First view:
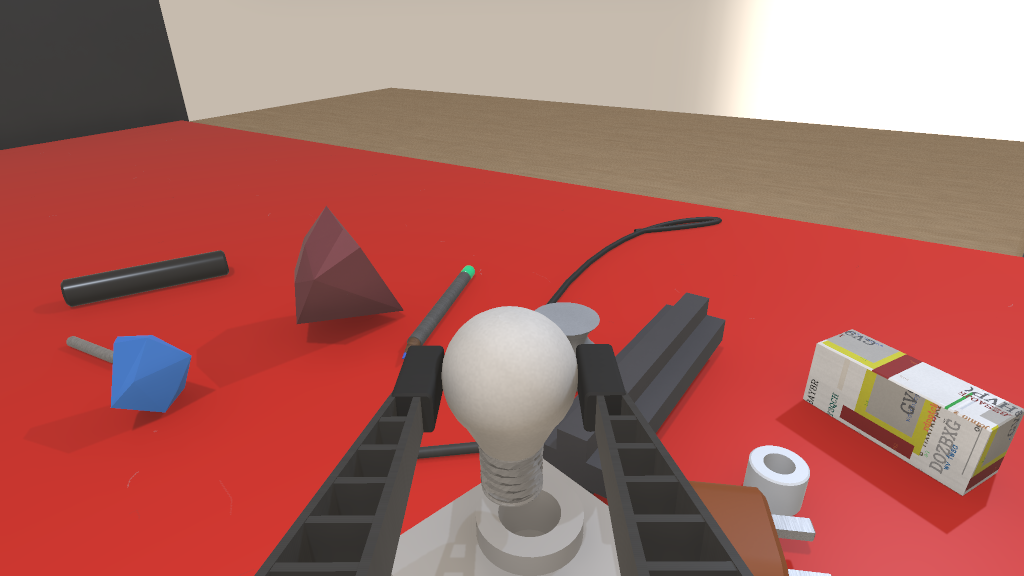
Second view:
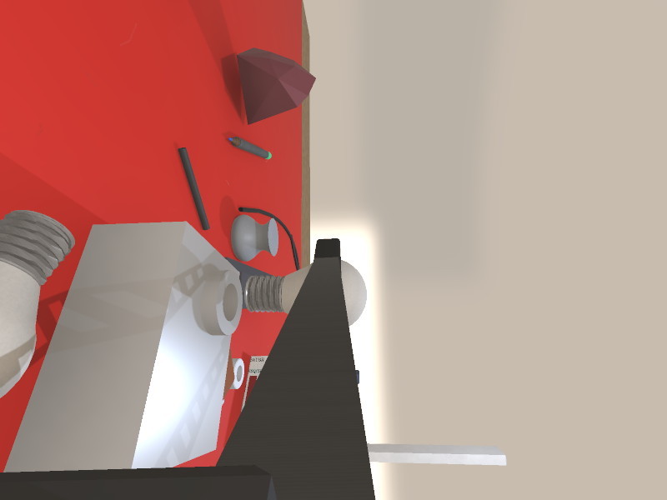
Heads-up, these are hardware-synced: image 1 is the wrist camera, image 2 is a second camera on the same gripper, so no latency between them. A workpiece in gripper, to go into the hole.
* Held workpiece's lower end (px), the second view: (251, 293)
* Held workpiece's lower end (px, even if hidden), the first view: (511, 483)
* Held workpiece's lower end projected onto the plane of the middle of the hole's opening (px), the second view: (228, 293)
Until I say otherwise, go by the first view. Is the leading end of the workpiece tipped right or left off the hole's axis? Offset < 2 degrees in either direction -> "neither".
neither
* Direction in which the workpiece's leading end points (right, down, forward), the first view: [0.01, 0.87, 0.49]
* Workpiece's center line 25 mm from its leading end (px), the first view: (510, 412)
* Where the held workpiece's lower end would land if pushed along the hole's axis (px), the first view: (512, 512)
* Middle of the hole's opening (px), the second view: (230, 302)
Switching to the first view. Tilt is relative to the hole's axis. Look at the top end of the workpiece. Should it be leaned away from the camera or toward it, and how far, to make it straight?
Away from the camera, 3 degrees
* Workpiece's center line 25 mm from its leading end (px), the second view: (304, 294)
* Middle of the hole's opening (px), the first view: (529, 511)
